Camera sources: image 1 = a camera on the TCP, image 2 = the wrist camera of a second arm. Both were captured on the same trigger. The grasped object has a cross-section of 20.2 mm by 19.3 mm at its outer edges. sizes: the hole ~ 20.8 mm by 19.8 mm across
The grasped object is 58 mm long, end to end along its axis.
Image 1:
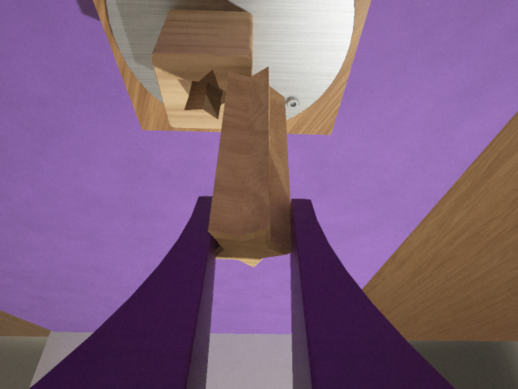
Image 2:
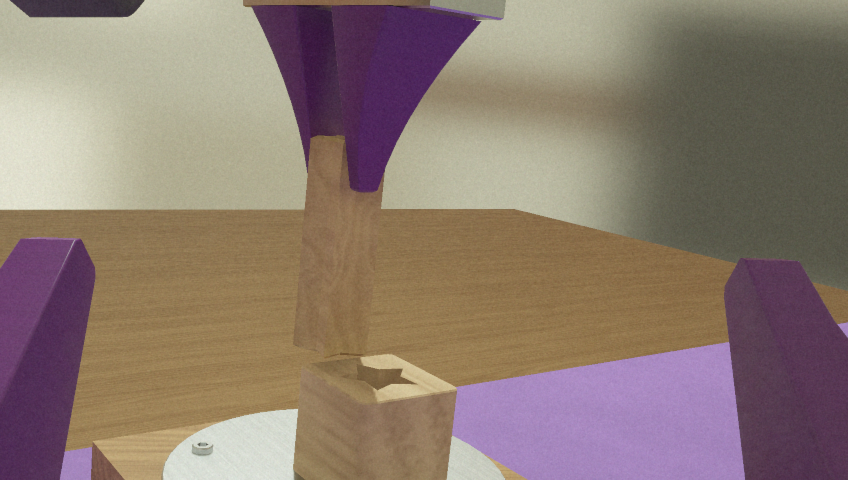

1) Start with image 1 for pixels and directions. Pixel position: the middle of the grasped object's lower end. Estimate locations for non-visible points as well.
[253, 91]
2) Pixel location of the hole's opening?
[206, 96]
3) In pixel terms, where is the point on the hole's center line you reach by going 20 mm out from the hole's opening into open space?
[199, 136]
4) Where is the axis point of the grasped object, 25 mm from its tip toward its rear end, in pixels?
[251, 145]
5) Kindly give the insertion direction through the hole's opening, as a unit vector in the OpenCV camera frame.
[0.01, -0.81, 0.58]
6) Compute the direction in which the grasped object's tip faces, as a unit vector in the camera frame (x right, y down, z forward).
[0.02, -0.81, 0.59]
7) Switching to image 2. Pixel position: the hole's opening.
[378, 376]
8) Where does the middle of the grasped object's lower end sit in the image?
[331, 349]
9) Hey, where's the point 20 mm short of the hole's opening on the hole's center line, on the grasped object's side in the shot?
[386, 303]
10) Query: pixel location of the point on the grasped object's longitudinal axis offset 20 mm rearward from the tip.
[338, 278]
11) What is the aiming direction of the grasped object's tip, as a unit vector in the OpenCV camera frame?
[-0.11, 0.98, 0.18]
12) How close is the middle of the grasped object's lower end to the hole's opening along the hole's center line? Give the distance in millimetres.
3.0 mm
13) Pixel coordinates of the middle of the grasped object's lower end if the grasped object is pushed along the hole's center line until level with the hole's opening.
[330, 359]
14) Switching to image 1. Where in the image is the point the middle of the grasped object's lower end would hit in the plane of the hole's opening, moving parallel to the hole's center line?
[253, 85]
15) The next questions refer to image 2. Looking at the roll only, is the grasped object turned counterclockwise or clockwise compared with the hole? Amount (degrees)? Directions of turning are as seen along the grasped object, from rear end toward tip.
7° clockwise
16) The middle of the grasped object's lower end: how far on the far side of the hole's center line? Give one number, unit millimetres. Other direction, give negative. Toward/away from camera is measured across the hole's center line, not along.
11.0
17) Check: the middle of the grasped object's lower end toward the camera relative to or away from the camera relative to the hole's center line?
away
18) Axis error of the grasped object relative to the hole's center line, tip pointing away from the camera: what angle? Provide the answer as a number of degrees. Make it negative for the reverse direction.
1
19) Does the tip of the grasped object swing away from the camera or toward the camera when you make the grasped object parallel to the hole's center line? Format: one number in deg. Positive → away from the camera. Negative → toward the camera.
-1
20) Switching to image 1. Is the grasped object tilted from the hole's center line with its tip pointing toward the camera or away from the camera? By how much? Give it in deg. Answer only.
0°
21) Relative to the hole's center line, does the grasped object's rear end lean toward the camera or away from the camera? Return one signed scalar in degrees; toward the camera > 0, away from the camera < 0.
0
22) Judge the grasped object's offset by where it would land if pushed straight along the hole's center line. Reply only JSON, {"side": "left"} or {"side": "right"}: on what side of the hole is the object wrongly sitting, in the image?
{"side": "right"}
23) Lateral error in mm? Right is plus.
15.7 mm
